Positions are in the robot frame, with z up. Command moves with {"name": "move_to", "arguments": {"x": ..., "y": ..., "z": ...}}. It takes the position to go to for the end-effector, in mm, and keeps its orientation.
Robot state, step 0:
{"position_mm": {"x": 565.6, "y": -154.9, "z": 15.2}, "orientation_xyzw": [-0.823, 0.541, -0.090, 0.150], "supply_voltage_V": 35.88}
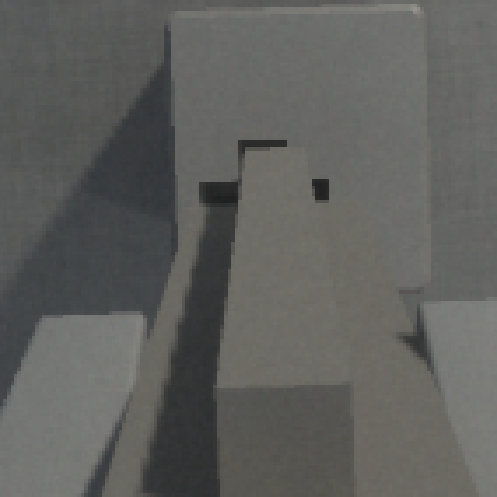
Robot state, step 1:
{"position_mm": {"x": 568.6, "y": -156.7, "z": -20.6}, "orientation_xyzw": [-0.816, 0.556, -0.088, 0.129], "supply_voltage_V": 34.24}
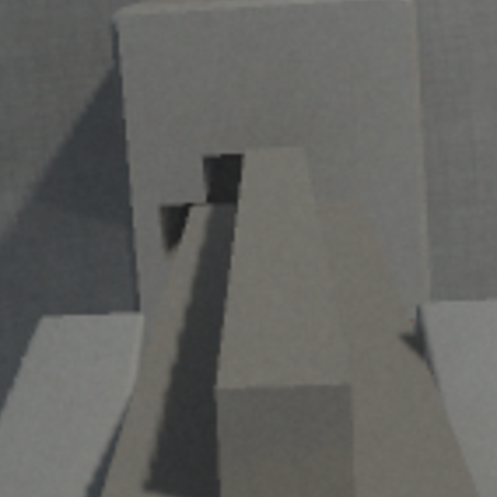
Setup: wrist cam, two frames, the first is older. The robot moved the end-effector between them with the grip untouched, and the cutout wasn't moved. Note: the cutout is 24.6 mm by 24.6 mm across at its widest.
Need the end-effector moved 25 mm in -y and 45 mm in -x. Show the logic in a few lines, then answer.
Now at {"x": 568.6, "y": -156.7, "z": -20.6}
Move by {"x": -45.0, "y": -25.0, "z": 0.0}
x: 568.6 - 45.0 = 523.6
y: -156.7 - 25.0 = -181.7
z: -20.6 + 0.0 = -20.6
Answer: {"name": "move_to", "arguments": {"x": 523.6, "y": -181.7, "z": -20.6}}
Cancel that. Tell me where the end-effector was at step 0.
{"x": 565.6, "y": -154.9, "z": 15.2}
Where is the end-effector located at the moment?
{"x": 568.6, "y": -156.7, "z": -20.6}
